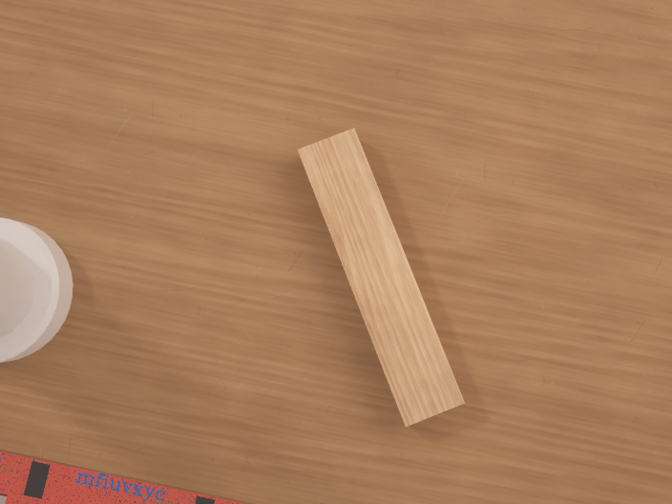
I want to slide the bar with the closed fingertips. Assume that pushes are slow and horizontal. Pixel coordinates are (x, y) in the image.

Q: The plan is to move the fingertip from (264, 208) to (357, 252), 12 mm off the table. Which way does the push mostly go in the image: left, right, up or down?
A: right

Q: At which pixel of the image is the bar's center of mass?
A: (378, 274)

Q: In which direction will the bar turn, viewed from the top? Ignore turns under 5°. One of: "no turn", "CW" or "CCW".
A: CW
